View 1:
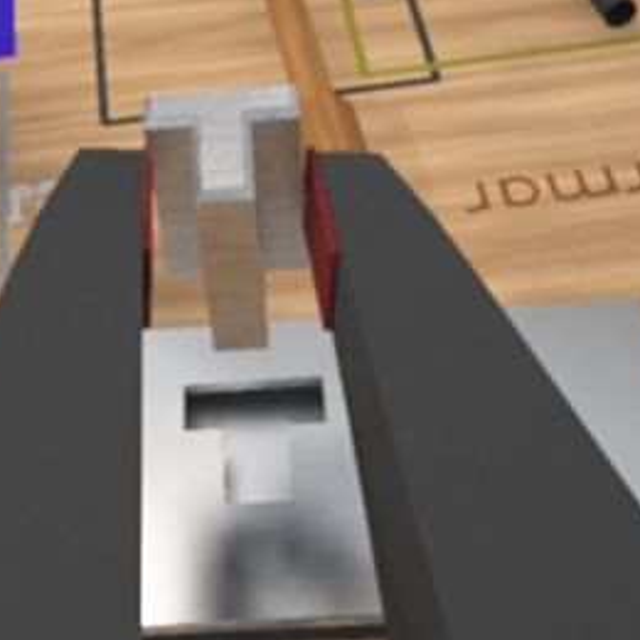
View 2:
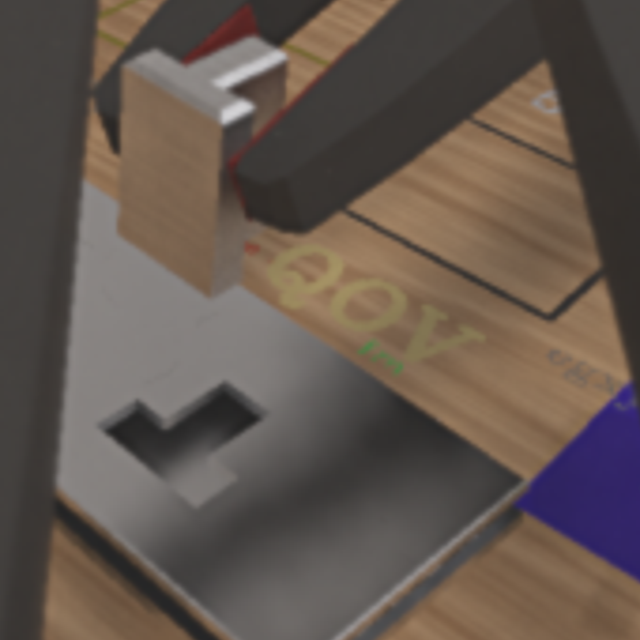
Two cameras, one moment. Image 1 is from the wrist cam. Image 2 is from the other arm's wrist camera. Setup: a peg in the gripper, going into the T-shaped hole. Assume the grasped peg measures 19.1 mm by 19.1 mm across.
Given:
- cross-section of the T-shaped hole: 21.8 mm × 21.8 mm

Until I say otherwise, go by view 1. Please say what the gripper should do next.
It's lined up and straight, so slide it straight in.
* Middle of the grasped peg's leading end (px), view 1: (239,298)
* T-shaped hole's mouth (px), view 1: (255,439)
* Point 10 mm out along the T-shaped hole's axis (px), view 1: (251,399)
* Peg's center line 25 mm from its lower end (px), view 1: (224,166)
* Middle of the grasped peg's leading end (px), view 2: (211,244)
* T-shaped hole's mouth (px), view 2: (197,430)
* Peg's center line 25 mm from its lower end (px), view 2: (220,94)
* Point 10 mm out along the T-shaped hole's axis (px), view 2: (200,377)
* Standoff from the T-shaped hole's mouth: 33.4 mm
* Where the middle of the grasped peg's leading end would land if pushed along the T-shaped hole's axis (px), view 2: (199,428)
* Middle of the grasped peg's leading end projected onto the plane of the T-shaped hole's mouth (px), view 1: (255,441)
